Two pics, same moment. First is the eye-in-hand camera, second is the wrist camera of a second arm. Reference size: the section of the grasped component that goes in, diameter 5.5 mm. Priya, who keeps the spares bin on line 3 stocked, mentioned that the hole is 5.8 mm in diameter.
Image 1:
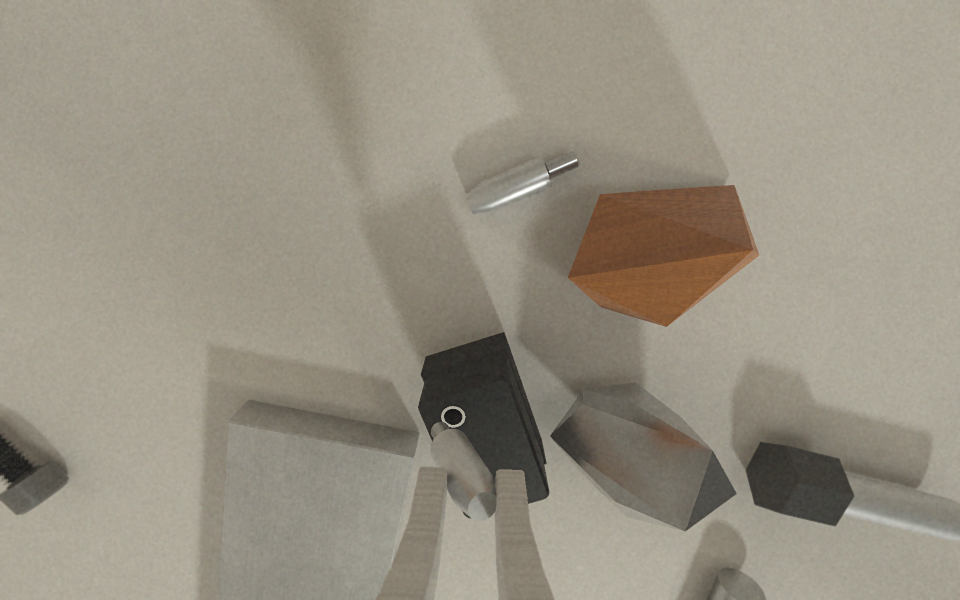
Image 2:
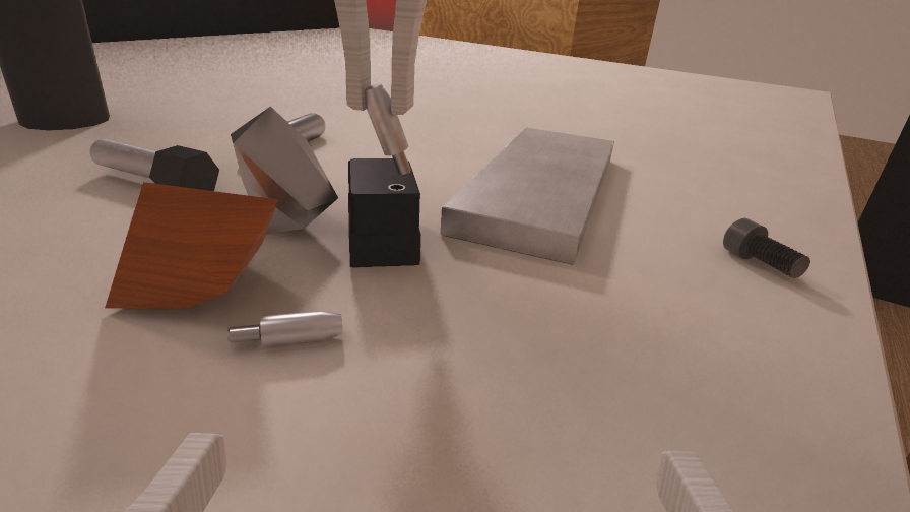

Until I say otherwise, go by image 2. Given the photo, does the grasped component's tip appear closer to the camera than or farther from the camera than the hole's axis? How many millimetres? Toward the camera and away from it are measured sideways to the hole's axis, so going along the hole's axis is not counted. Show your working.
Image 2: tip at (405, 173), hole at (396, 187)
Image 1: tip at (439, 429), hole at (453, 416)
Let g be the gap along the axis, d the offset away from image 2's camera, and s the offset to the right in image 2
s ≈ 3.7 mm
In image 2 it looks 6.0 mm out along the axis: 0.93 g + 0.36 d = 6.0
In image 1 it looks 4.0 mm out along the axis: 0.53 g + 0.8 d + 0.29 s = 4.0
Solving: g = 6.8 mm, d = -0.8 mm
=> closer, 0.8 mm
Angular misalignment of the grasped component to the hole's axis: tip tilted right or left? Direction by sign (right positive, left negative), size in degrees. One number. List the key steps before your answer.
Tip at (405, 173)
30 mm back along its center line: (380, 106)
If it were straight, that would be at (407, 102)
The difference has a component of 27.0 px left
At about 2.51 px/mm, that's 27.0 / 2.51 = 10.8 mm
Its rear end leans asin(10.8 / 30) = 21° that way, so its tip points right
=> 21
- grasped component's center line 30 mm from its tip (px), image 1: (471, 485)
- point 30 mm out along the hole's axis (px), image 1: (445, 482)
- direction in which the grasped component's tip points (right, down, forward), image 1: [-0.34, -0.19, 0.92]
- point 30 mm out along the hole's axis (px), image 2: (397, 118)
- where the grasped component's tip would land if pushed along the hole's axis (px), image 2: (405, 188)
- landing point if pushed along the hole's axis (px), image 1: (441, 416)
